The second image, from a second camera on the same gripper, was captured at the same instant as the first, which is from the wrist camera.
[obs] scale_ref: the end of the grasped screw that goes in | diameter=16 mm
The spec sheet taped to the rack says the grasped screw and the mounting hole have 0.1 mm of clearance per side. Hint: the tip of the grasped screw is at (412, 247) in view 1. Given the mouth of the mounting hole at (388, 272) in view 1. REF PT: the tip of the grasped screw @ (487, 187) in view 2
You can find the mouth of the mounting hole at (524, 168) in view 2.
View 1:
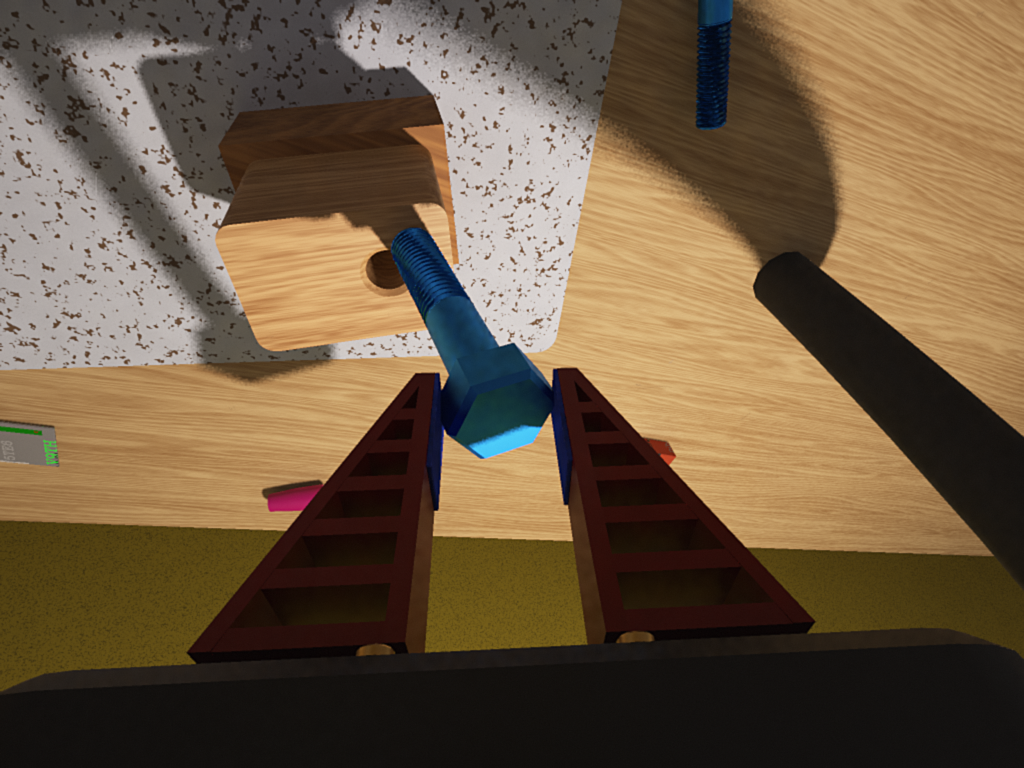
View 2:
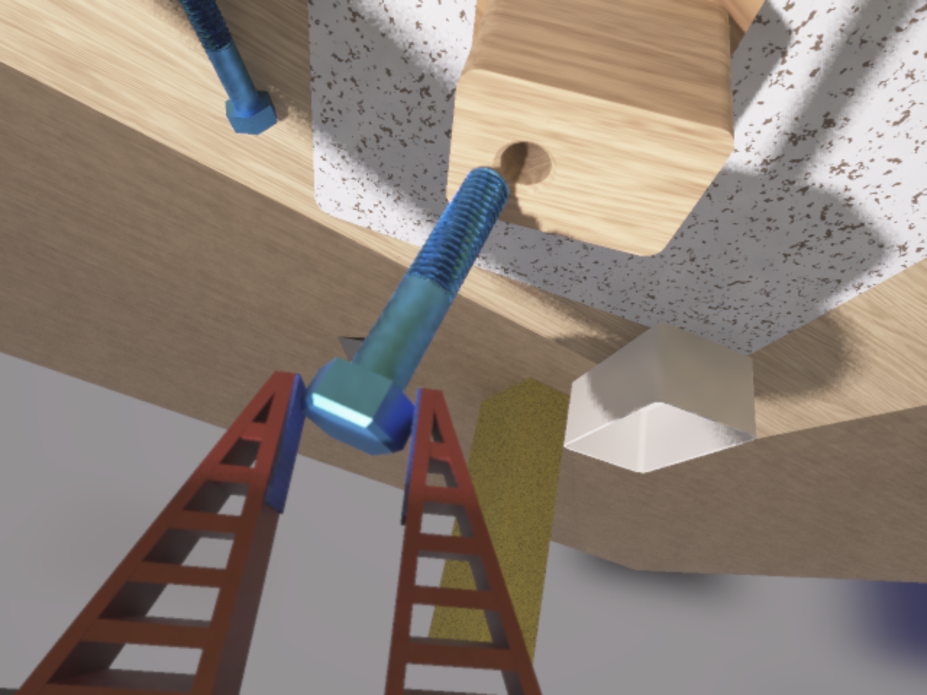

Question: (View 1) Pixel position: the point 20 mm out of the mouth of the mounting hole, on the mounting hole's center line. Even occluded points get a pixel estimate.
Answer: (390, 301)
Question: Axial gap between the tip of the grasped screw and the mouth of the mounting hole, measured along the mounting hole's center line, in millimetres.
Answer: 1.4 mm
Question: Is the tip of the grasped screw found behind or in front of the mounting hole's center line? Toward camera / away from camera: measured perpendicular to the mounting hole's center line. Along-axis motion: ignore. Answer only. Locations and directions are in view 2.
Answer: behind
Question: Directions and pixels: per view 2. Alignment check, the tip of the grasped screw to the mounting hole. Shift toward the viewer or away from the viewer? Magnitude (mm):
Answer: 9.8 mm toward
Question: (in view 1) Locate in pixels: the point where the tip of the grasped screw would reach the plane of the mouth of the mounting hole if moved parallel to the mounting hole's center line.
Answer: (412, 245)
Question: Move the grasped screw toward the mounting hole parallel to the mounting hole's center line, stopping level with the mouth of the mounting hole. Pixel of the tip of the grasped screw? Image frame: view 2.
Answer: (488, 184)
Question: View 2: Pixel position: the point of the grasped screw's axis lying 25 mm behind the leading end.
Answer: (457, 239)
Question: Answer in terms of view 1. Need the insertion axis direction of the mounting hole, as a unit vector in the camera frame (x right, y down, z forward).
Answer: [-0.20, -0.64, 0.74]
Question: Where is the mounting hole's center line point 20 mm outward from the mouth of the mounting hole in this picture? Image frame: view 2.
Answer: (513, 215)
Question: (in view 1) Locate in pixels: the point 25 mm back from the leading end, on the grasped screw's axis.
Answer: (431, 281)
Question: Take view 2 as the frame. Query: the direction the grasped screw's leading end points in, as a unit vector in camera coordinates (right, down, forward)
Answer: [0.39, -0.80, 0.46]
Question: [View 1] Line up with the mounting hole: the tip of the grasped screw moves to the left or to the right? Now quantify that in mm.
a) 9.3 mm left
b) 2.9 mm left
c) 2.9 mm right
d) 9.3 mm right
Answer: a
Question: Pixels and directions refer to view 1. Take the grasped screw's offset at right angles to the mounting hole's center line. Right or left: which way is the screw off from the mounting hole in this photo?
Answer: It's off to the right.
